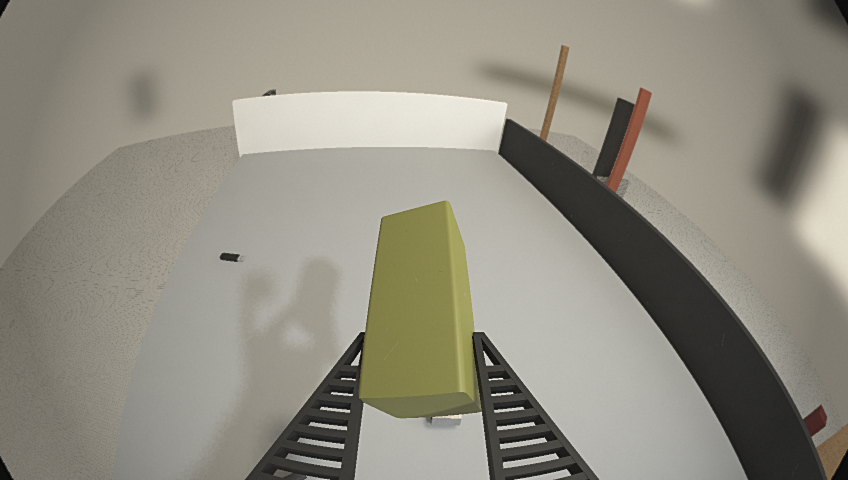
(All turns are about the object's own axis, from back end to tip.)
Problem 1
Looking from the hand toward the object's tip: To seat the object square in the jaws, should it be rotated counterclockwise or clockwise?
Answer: Clockwise
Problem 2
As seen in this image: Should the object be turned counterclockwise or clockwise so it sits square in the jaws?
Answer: Clockwise
